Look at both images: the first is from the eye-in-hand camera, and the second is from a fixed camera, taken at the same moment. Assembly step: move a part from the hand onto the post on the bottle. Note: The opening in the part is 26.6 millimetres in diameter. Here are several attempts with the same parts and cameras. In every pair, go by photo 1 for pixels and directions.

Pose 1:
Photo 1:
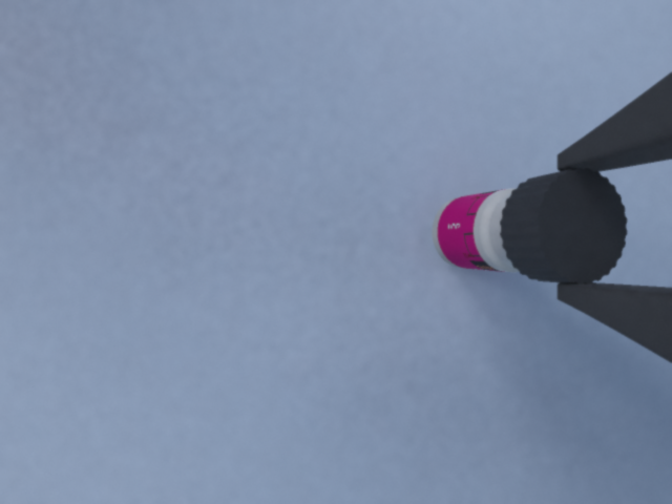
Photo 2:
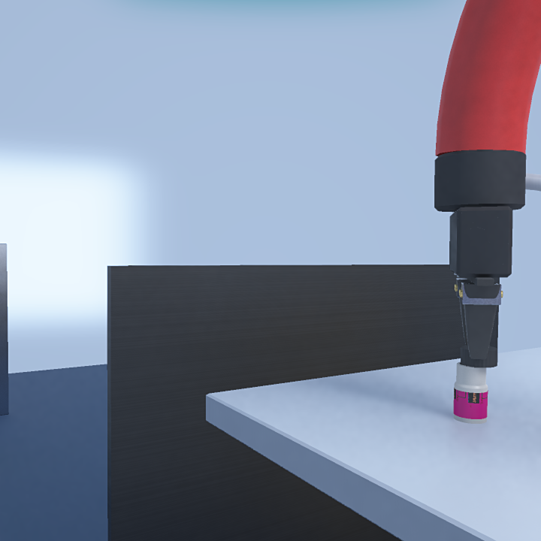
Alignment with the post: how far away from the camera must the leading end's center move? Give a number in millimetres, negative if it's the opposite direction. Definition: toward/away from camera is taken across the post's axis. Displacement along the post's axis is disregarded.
+6.2
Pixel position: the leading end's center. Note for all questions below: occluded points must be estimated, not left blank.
[543, 228]

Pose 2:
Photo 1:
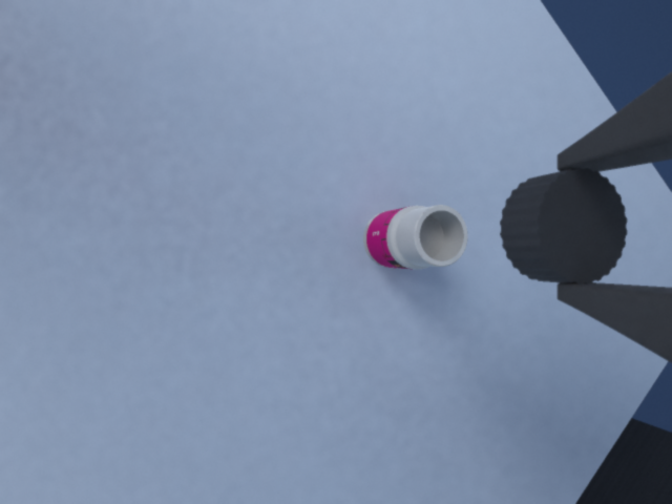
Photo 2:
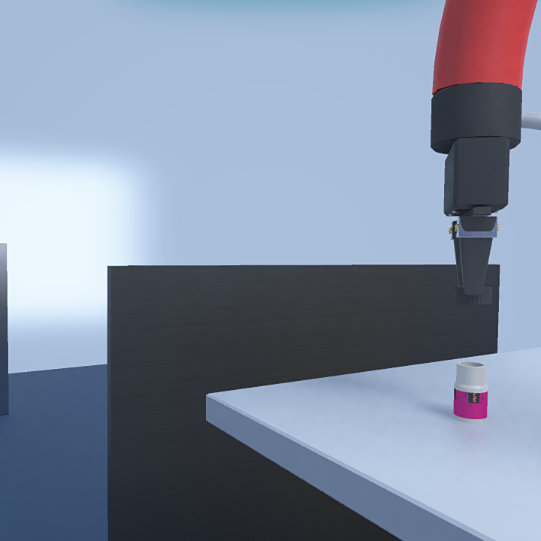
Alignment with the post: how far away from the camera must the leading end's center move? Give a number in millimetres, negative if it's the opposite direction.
0.0
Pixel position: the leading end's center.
[543, 228]
